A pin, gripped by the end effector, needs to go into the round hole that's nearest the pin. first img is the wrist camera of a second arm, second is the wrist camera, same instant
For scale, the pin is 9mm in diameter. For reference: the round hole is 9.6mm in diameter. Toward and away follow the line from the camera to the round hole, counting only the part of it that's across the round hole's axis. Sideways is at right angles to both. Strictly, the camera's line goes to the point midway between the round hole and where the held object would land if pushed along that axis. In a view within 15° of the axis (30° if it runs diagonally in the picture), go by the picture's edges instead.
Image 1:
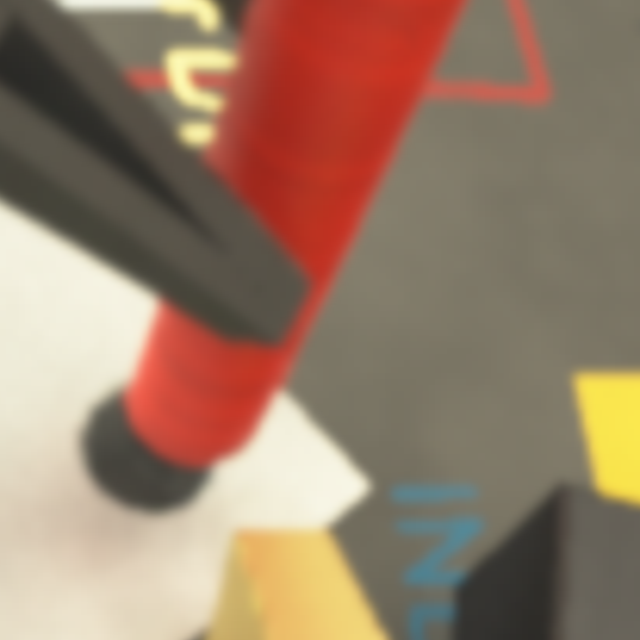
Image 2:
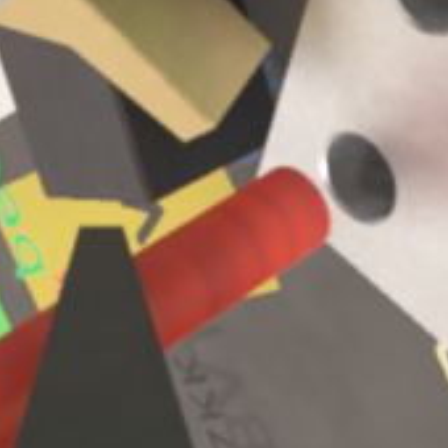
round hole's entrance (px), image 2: (357, 178)
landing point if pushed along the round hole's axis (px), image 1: (174, 449)
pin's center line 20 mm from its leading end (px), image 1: (263, 236)
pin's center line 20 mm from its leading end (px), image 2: (152, 300)

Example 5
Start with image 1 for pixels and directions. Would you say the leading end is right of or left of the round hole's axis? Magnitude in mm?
1.6 mm right

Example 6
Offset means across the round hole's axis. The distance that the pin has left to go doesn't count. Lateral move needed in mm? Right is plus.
-1.6 mm
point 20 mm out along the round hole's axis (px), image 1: (210, 308)
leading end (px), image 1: (195, 403)
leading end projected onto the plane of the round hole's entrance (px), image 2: (346, 178)
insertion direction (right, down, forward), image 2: [0.72, -0.35, 0.60]

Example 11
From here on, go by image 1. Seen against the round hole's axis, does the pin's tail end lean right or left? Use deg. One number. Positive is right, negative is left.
-1.4

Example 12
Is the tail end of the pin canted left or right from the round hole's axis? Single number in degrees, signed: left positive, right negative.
1.4
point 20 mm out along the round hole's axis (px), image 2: (217, 258)
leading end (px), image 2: (296, 206)

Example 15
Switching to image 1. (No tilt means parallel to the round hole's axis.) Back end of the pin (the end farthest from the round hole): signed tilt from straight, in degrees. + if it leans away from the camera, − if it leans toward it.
2.3°
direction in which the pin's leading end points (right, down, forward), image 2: [0.70, -0.39, 0.60]
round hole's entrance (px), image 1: (151, 445)

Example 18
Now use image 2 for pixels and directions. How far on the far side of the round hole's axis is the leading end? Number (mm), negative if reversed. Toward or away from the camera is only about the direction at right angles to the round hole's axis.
1.6

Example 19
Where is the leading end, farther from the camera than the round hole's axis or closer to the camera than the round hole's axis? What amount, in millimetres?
1.6 mm farther
